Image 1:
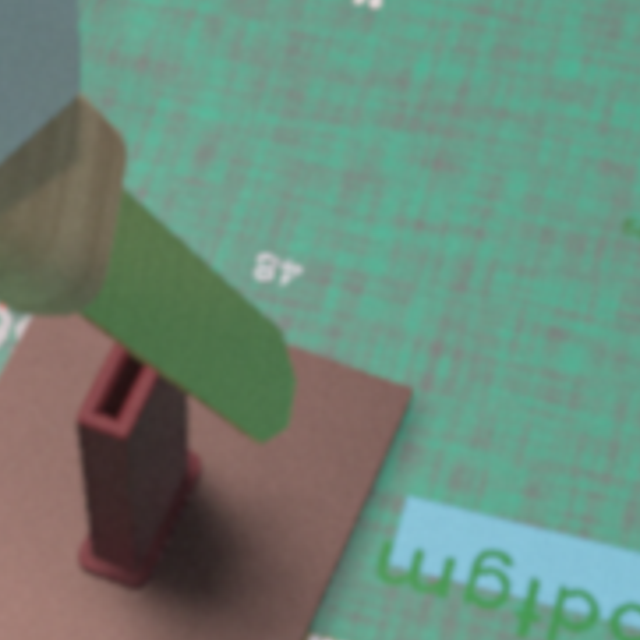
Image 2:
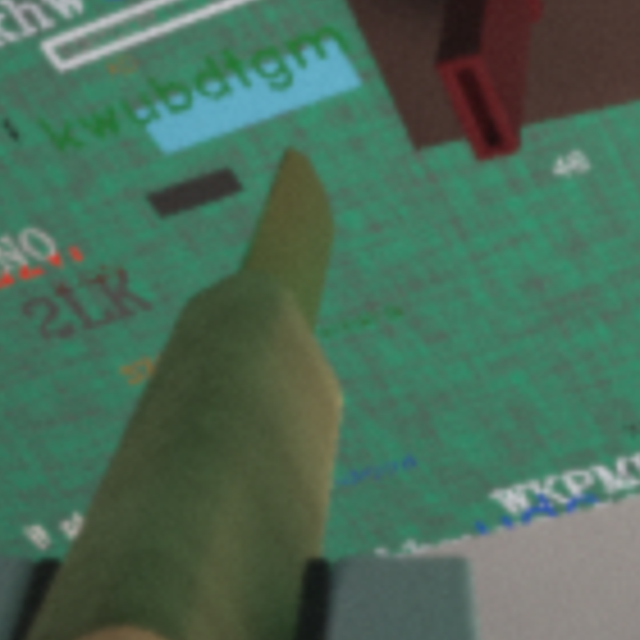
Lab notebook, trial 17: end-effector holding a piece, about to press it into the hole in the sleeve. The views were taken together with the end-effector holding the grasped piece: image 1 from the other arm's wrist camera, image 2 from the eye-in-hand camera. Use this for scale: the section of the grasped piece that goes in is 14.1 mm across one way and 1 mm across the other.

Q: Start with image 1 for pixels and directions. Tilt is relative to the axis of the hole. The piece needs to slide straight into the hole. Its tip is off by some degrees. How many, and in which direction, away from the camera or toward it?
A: 15 degrees, away from the camera.
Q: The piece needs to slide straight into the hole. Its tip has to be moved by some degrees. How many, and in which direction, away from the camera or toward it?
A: 15 degrees, toward the camera.
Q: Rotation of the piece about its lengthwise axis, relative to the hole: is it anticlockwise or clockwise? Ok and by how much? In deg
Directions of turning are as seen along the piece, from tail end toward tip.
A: anticlockwise, 9°
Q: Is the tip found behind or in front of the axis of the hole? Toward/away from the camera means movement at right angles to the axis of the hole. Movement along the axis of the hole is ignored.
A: in front
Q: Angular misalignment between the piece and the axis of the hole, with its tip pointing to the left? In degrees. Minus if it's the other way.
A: -22
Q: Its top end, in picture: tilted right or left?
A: left
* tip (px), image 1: [290, 404]
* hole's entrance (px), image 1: [131, 367]
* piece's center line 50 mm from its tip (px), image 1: [129, 273]
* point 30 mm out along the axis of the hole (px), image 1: [122, 231]
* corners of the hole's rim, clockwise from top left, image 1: [145, 317], [164, 323], [117, 418], [97, 411]
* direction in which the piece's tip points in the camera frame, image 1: [0.38, 0.13, 0.92]
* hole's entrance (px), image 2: [477, 110]
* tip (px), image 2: [315, 173]
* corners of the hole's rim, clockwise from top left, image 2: [453, 74], [469, 70], [501, 146], [485, 150]
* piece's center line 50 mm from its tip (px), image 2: [278, 301]
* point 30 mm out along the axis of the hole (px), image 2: [459, 248]
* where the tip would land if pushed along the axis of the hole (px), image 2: [329, 122]
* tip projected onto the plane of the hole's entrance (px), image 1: [287, 453]
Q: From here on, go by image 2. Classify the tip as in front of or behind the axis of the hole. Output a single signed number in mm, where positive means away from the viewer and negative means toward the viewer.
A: 8.5
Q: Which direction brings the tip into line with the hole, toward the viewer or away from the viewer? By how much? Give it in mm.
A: toward, 8.5 mm
